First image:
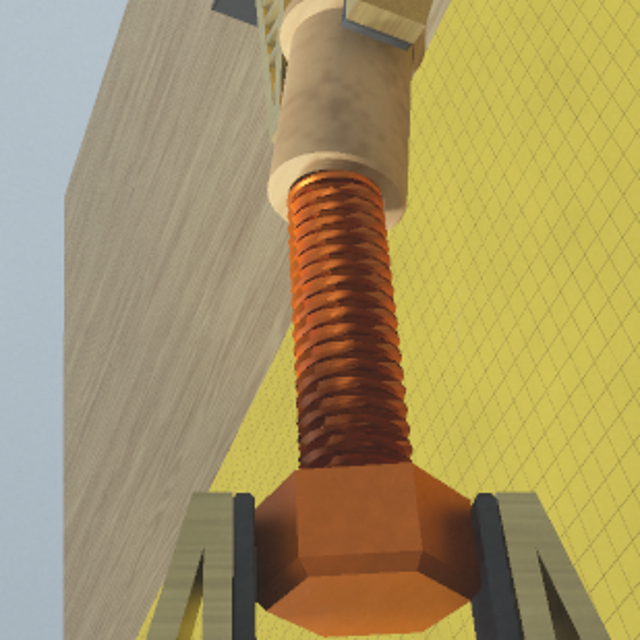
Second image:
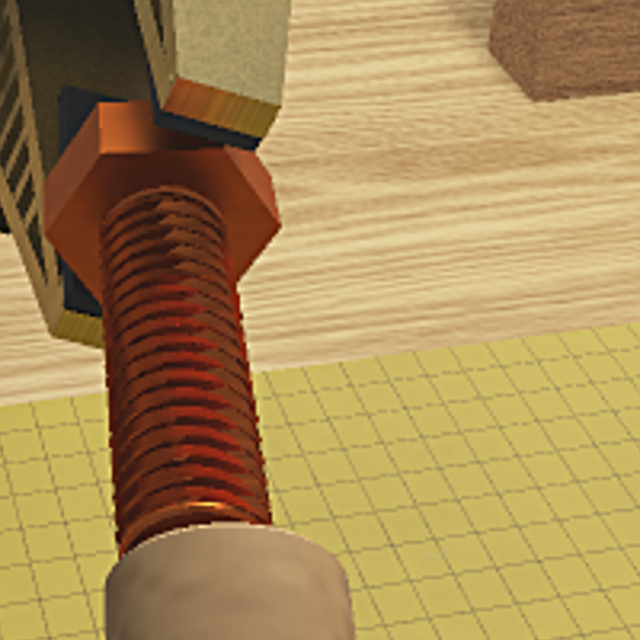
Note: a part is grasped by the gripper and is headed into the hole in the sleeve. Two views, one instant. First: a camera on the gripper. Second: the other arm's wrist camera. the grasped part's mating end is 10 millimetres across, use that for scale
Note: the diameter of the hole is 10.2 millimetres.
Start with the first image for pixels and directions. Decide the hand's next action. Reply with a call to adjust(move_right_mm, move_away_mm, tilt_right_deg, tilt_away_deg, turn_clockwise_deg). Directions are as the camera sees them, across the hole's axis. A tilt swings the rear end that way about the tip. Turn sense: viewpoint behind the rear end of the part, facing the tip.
adjust(0.2, 1.9, -9, -2, 0)
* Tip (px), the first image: (334, 196)
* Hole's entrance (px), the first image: (336, 201)
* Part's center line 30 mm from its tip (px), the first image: (360, 511)
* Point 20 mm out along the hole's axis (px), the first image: (318, 384)
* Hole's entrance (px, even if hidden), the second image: (225, 583)
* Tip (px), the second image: (197, 562)
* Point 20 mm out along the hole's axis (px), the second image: (204, 311)
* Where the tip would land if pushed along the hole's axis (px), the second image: (198, 576)
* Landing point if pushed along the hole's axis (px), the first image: (335, 189)
